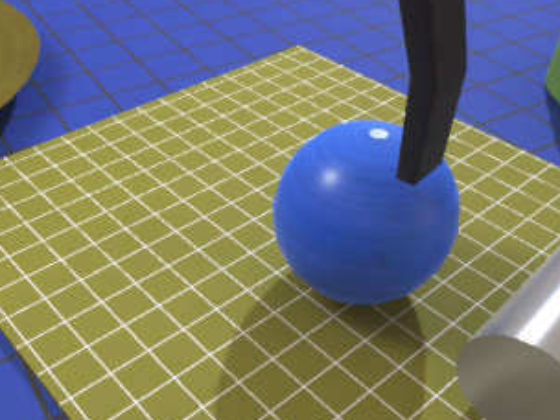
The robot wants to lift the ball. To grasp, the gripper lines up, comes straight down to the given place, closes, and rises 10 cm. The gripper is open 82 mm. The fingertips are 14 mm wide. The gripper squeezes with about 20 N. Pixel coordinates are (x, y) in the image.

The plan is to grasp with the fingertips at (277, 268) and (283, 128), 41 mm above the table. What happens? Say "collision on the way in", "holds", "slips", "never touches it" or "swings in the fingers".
slips
